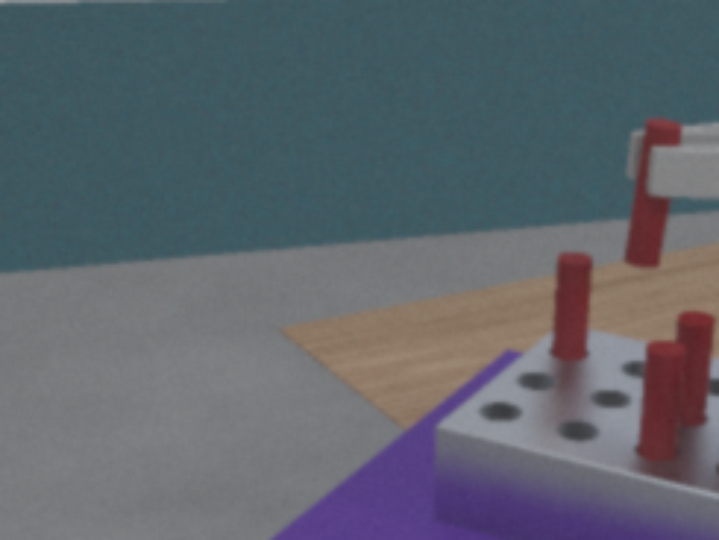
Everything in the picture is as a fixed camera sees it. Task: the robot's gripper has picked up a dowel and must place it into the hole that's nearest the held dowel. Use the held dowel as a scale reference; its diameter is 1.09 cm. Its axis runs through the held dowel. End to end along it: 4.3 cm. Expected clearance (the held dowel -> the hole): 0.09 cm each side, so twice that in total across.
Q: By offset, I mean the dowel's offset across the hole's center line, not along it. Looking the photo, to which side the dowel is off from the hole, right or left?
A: Left
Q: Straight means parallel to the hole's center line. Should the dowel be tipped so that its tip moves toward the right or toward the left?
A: Its tip should move toward the right.
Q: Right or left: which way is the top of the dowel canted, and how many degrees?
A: Right, 4.5 degrees
